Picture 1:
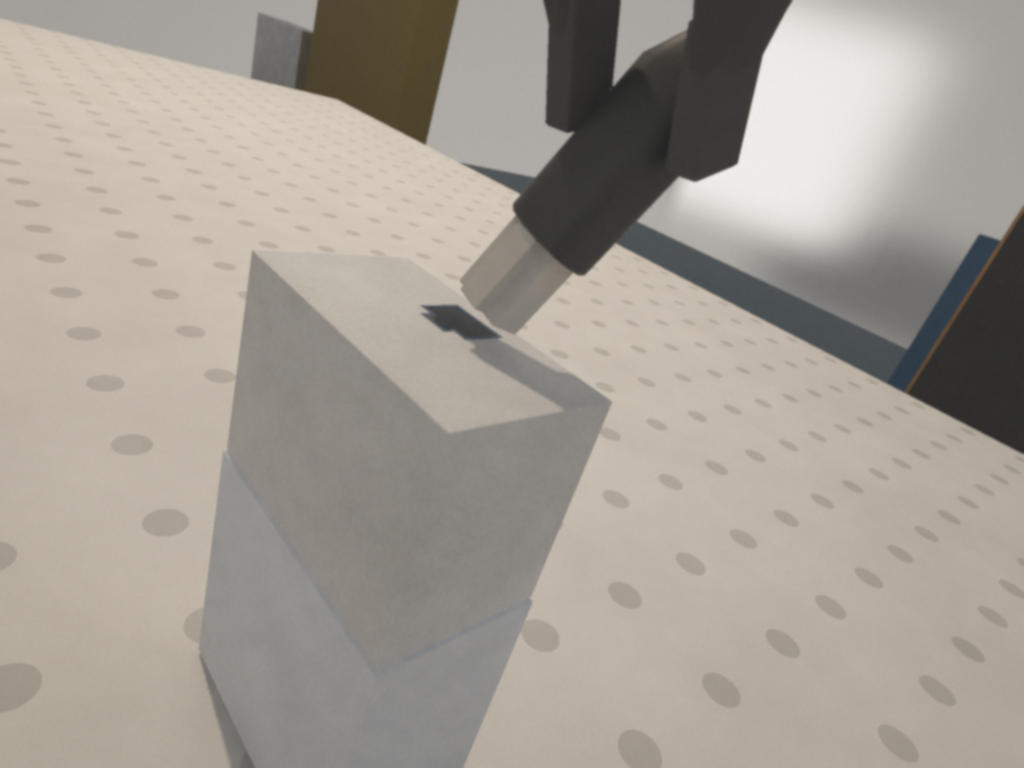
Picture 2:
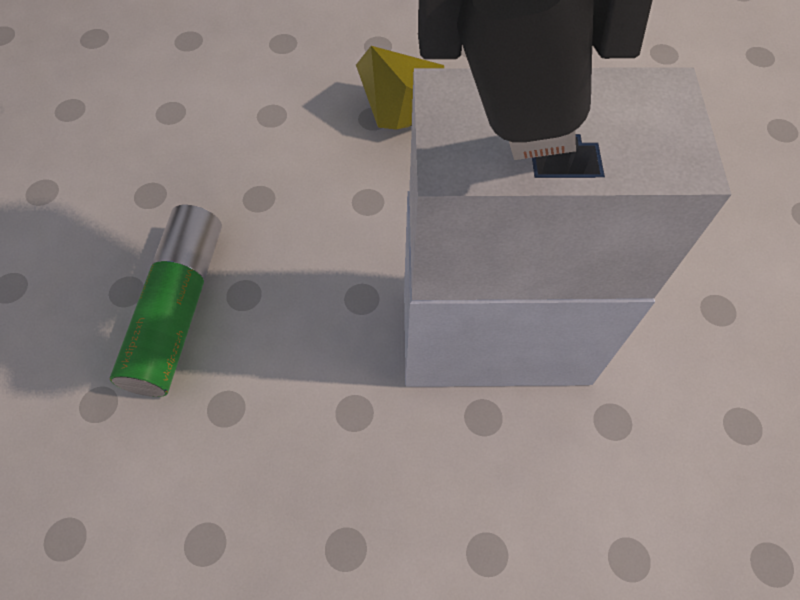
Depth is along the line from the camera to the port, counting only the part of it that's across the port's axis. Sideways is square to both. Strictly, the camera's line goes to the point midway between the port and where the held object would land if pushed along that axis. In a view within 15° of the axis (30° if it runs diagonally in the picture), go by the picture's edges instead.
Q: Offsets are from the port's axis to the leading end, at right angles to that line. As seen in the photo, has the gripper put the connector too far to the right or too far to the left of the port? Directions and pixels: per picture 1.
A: It has put it too far to the right.
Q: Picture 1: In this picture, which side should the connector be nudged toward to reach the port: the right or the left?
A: It should be nudged toward the left.
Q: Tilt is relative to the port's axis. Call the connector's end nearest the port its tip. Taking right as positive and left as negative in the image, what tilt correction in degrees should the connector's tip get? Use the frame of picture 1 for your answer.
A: 24°
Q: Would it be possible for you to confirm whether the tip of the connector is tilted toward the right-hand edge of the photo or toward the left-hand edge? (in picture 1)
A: It is tilted toward the left-hand edge.
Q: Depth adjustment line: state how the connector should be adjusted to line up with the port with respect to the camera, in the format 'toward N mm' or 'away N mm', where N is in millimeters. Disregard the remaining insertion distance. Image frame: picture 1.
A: away 4.5 mm
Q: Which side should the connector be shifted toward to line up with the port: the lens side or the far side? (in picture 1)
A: the far side
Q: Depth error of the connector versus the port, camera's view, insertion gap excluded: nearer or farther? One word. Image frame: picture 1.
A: nearer
